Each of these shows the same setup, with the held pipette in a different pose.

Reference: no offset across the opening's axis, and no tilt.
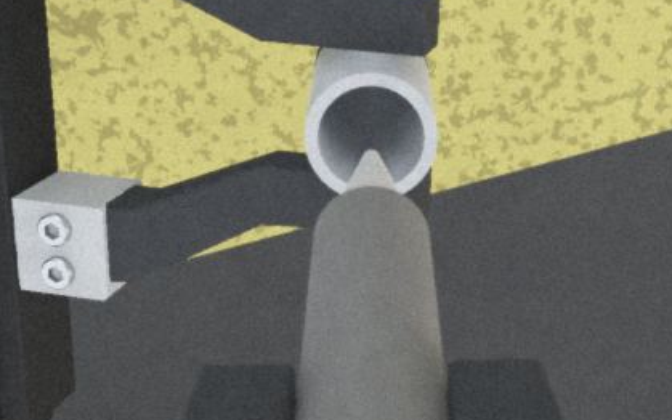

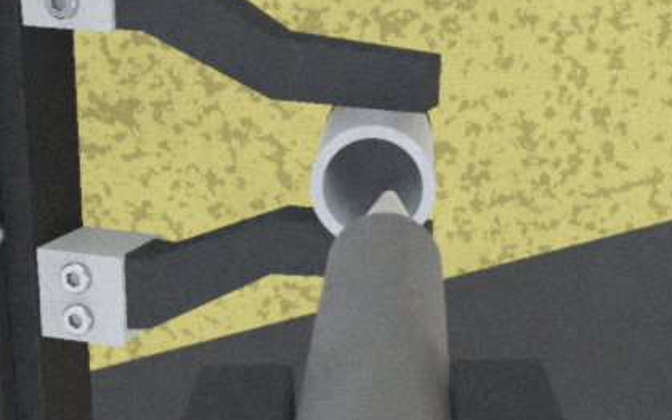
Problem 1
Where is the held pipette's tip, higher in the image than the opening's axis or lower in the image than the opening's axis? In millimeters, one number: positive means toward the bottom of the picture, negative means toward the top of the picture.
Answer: -3.0
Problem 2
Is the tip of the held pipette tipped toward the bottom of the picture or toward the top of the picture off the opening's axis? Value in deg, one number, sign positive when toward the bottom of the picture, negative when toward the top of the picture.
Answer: 0
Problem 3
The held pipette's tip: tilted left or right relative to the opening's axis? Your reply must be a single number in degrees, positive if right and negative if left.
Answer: 0
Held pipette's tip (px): (389, 198)
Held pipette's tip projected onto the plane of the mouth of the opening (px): (391, 169)
